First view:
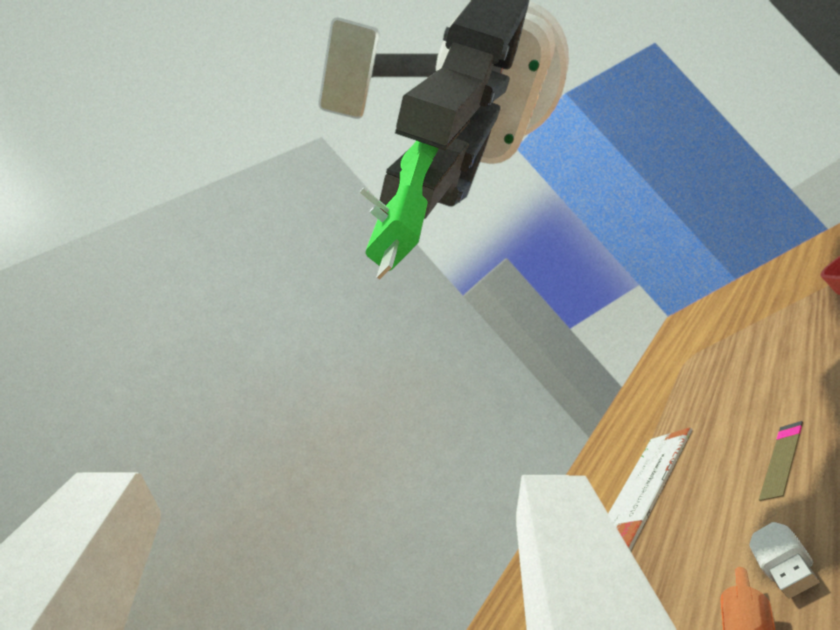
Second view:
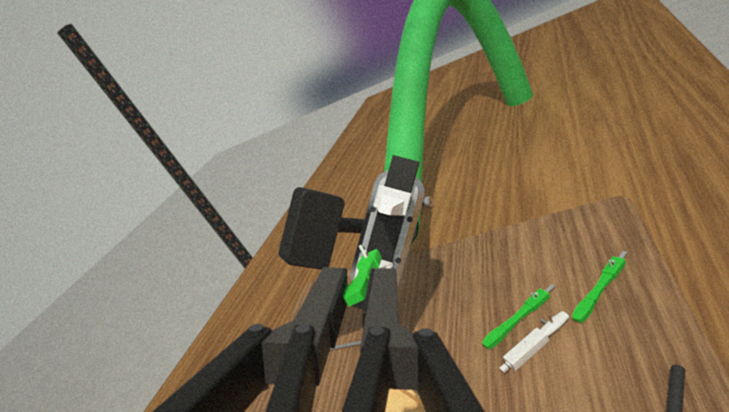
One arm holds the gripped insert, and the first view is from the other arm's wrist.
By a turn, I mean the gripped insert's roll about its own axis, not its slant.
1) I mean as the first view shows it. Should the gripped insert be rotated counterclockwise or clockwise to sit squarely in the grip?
Counterclockwise
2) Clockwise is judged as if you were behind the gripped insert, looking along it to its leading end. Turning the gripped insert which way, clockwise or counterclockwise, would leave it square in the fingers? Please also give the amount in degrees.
Clockwise, 27°
